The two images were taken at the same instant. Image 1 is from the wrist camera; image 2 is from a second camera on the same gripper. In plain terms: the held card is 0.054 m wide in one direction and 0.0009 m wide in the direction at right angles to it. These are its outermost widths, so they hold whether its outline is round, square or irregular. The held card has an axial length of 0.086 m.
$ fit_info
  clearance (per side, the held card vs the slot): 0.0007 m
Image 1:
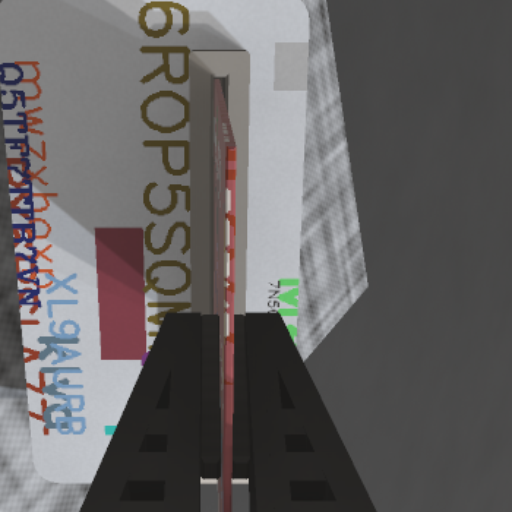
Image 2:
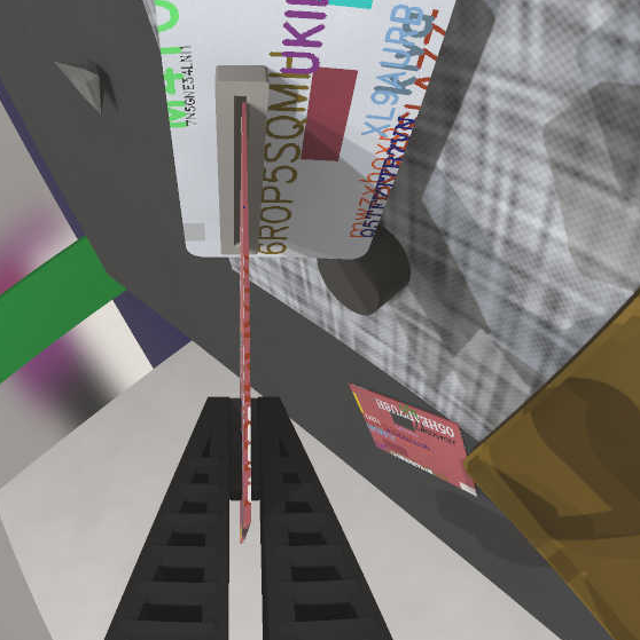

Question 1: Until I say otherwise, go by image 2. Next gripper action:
It's lined up and straight, so push it straight in.
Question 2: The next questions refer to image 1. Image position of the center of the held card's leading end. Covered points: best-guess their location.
x=216, y=220
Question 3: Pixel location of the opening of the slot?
x=218, y=222
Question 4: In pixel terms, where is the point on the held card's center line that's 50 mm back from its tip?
x=221, y=304
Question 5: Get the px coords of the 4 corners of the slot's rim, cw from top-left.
x=213, y=77, x=225, y=77, x=223, y=350, x=212, y=350
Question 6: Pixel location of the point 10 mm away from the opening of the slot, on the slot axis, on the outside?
x=219, y=235
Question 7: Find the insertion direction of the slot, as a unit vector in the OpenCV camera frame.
[0.00, -0.35, 0.94]
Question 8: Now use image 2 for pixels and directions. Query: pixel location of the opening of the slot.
x=240, y=182
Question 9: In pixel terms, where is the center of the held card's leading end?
x=242, y=184
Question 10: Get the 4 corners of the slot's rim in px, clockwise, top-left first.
x=236, y=98, x=247, y=98, x=243, y=245, x=235, y=245
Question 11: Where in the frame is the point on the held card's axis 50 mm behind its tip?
x=243, y=360
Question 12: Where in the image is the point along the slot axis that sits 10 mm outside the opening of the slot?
x=240, y=211
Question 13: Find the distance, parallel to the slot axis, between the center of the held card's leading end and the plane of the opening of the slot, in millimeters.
0 mm
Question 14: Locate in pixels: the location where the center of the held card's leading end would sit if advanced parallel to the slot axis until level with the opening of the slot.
x=242, y=183
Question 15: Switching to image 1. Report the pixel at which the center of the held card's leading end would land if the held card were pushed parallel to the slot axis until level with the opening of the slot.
x=216, y=220
